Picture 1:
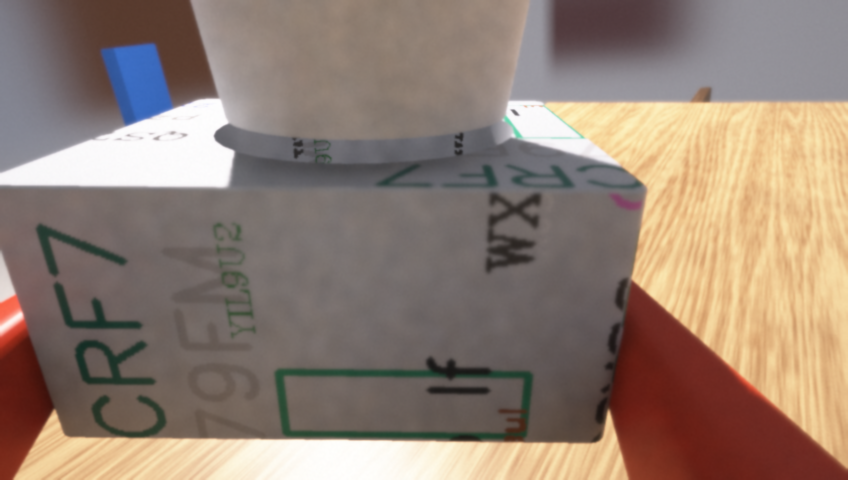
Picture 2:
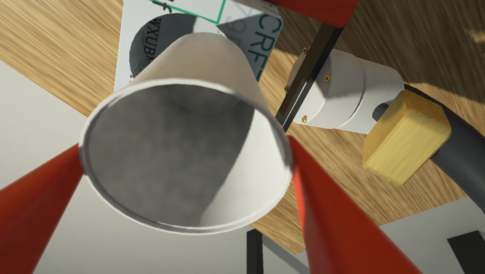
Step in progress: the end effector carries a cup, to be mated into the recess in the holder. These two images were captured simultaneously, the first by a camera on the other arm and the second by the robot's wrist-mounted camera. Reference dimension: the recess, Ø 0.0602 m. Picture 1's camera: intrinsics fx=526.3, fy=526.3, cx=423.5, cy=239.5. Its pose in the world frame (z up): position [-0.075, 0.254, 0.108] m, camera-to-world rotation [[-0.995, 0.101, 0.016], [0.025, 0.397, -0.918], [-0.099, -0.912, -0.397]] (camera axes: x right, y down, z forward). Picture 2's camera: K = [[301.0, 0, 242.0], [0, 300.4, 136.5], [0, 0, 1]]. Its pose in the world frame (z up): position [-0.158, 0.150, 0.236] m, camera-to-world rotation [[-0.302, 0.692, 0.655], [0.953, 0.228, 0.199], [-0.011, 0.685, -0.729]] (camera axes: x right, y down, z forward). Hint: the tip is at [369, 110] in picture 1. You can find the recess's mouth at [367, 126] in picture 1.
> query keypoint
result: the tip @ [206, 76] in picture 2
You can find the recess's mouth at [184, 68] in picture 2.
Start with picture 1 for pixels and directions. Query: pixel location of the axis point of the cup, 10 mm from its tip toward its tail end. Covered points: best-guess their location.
[366, 52]
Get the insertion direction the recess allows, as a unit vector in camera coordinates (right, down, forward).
[0.00, 0.92, 0.39]
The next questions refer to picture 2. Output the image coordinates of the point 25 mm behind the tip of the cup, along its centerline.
[201, 100]
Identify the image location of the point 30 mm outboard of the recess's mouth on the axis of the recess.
[175, 95]
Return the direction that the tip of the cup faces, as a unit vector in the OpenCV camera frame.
[-0.02, -0.61, 0.79]
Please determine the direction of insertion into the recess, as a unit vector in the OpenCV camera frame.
[-0.02, -0.61, 0.79]
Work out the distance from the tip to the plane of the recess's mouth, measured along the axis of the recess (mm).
5
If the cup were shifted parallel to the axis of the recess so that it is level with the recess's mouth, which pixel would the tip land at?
[206, 72]
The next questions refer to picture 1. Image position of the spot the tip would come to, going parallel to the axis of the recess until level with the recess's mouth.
[370, 139]
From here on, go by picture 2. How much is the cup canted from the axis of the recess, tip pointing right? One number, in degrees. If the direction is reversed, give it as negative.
0.1
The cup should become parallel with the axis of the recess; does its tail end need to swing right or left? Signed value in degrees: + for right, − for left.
0.1
